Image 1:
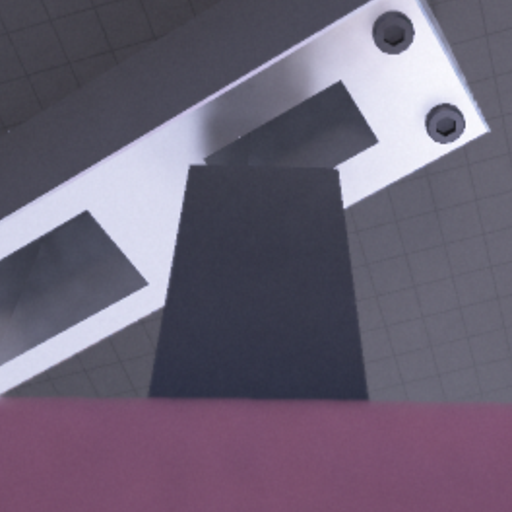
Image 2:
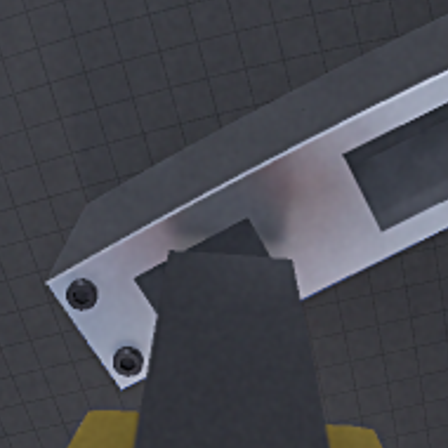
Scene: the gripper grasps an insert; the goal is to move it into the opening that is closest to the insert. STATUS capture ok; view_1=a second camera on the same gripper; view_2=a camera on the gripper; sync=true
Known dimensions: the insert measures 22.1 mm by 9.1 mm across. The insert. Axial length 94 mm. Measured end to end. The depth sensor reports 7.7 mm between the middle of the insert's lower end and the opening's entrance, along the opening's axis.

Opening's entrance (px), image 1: (291, 150)
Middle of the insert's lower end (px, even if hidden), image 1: (263, 190)
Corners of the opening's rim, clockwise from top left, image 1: (203, 159), (341, 79), (379, 142), (245, 216)
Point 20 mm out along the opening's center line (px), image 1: (293, 212)
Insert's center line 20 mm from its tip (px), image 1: (262, 259)
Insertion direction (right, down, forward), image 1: [-0.04, -0.50, 0.86]
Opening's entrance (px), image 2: (205, 274)
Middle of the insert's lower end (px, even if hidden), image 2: (228, 275)
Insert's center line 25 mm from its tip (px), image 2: (229, 337)
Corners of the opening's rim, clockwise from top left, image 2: (133, 278), (247, 217), (278, 270), (165, 327)
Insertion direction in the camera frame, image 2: [0.01, -0.49, 0.87]
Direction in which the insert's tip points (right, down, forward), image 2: [0.01, -0.49, 0.87]
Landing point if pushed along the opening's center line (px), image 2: (228, 260)
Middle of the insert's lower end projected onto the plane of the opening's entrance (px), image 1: (264, 167)

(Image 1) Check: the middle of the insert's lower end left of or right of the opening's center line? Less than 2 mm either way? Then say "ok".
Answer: Left

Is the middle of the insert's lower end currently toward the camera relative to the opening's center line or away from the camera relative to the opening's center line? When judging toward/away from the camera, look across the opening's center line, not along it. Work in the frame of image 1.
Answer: Away

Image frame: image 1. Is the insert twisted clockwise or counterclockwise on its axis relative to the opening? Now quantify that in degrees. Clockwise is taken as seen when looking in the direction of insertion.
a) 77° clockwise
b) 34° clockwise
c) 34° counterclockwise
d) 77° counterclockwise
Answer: b

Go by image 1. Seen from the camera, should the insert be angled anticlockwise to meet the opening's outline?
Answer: Yes
